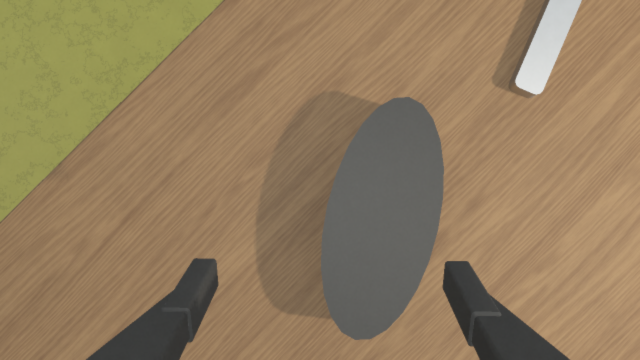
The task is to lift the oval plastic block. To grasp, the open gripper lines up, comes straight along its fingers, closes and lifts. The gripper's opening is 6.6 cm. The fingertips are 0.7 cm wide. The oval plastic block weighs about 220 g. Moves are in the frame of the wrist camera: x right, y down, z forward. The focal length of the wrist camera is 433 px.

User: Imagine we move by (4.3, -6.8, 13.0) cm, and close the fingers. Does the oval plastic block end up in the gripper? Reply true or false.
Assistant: false

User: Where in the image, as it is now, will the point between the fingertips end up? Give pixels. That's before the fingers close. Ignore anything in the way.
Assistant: (396, 111)

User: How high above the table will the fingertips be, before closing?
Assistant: 2.5 cm
